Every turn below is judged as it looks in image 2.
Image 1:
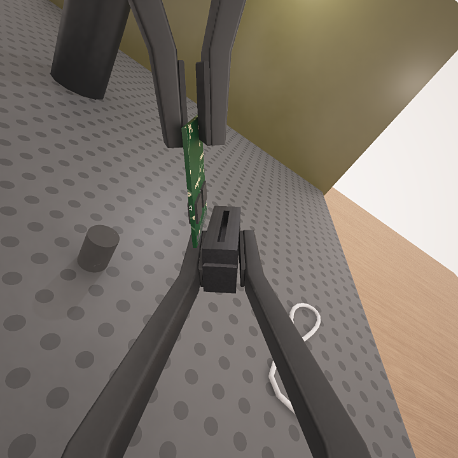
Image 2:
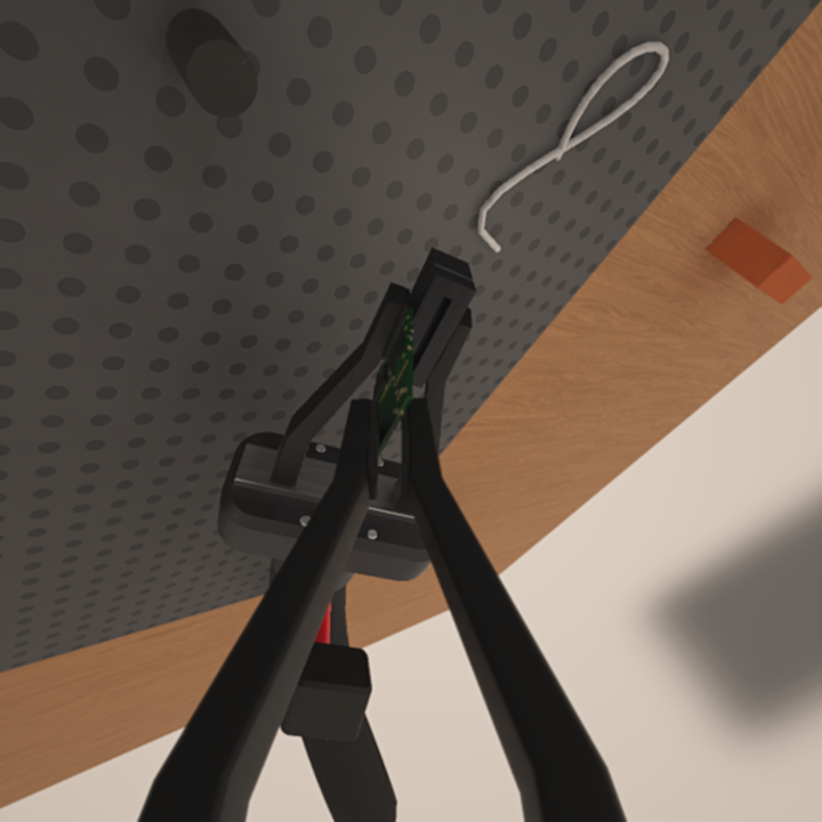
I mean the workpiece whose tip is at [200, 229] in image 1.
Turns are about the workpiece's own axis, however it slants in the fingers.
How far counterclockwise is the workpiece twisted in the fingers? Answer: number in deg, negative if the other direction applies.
-23
